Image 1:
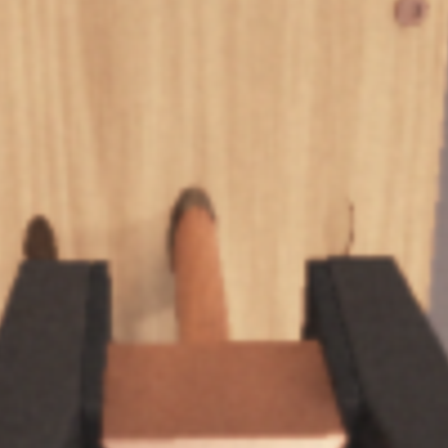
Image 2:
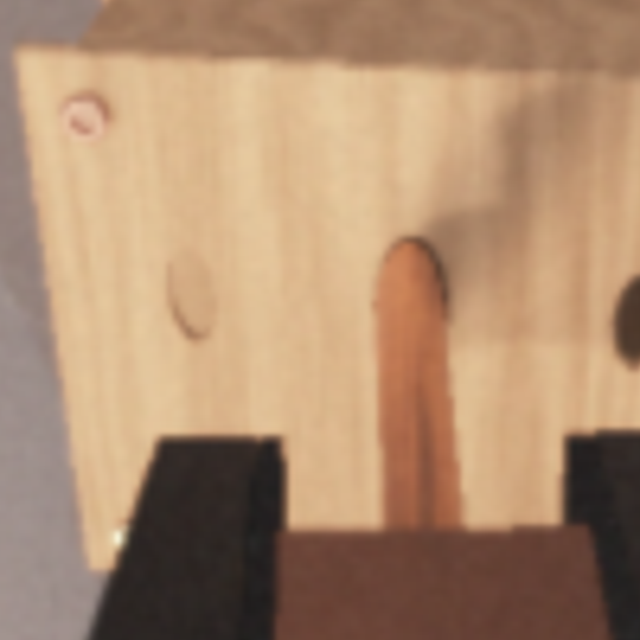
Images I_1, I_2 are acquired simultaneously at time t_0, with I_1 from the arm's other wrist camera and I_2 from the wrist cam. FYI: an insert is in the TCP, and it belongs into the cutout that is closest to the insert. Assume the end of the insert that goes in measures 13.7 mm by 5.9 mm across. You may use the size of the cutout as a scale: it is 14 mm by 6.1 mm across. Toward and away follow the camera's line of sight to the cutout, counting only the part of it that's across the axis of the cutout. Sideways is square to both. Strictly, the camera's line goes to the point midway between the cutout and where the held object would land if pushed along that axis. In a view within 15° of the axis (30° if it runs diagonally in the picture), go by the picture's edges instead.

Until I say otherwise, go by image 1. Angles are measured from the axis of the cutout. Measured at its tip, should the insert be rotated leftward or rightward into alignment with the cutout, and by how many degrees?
Leftward, 9°
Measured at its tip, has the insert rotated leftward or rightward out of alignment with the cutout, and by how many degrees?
Rightward, 9°
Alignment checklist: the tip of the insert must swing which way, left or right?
left
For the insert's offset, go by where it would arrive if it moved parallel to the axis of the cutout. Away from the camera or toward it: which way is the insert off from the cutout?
away
